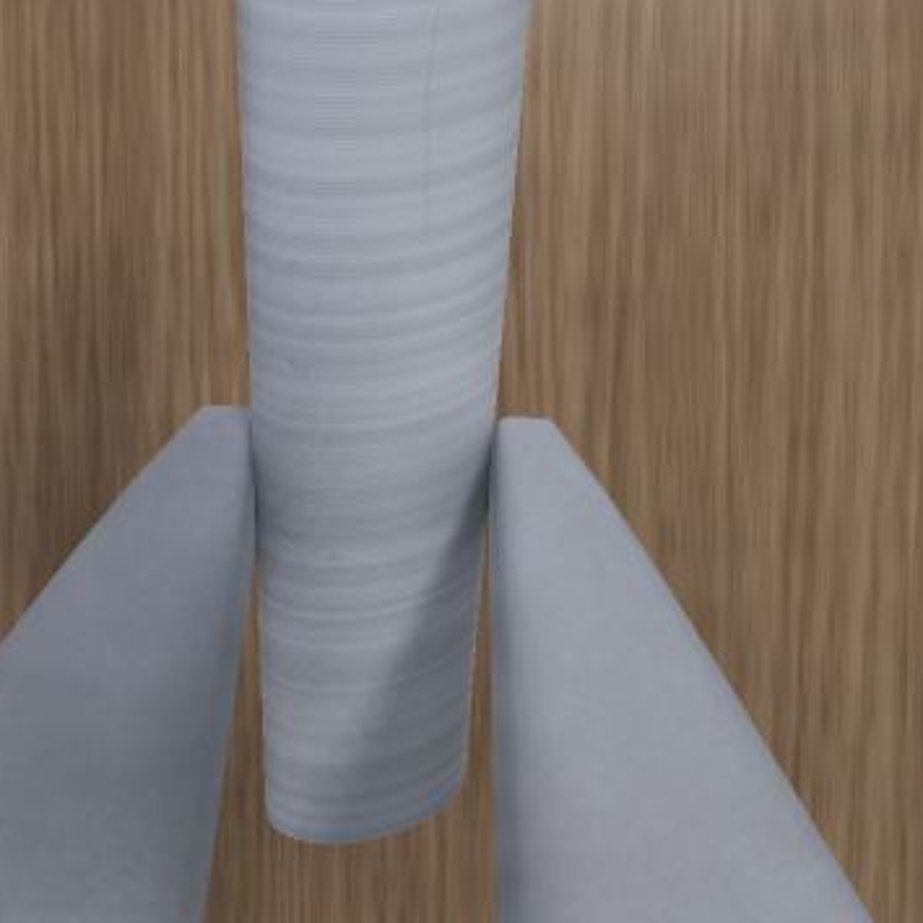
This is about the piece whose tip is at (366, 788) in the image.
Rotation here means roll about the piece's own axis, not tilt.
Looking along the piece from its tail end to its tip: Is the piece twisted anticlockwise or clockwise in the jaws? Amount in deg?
18° anticlockwise
